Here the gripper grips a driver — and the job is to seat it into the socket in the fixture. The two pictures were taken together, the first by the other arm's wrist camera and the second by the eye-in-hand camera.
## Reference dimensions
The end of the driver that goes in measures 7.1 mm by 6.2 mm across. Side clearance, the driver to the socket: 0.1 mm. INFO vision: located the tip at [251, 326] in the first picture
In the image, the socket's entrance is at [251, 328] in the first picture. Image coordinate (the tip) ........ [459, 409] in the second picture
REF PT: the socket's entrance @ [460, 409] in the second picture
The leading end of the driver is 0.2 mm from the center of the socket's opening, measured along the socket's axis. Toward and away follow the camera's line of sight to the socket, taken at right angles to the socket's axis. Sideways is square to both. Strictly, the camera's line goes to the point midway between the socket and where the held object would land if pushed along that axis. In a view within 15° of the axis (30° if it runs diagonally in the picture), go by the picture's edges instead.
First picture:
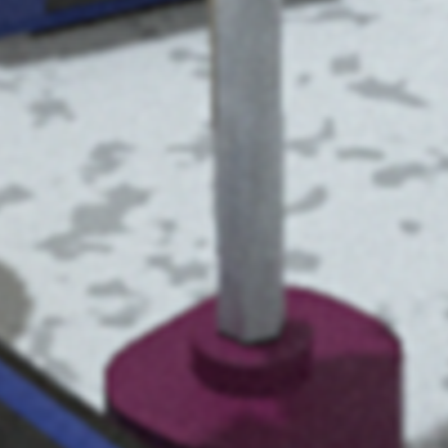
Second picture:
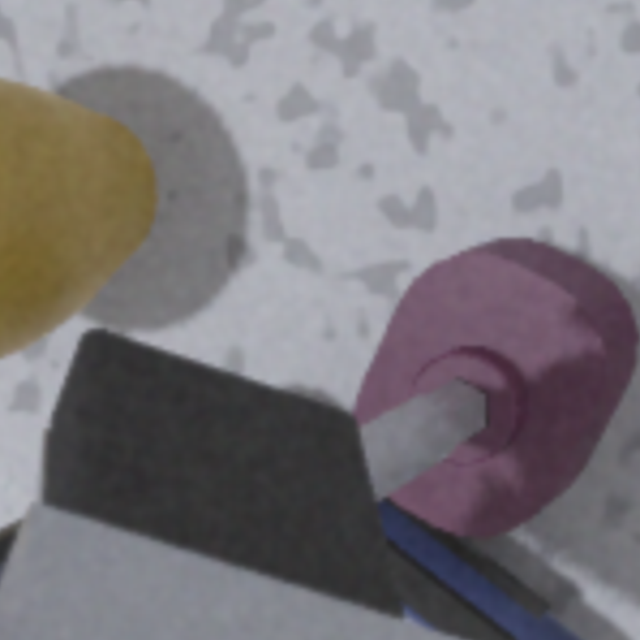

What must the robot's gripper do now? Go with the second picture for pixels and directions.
It's lined up and straight, so guide it straight in.
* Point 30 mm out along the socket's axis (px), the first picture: [247, 68]
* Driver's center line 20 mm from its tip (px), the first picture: [248, 155]
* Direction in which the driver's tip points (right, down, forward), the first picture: [0.04, 0.90, 0.43]
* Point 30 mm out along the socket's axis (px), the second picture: [358, 472]
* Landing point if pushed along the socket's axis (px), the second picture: [459, 409]
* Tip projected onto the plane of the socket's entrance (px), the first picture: [251, 328]
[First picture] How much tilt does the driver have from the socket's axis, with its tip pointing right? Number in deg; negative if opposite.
0
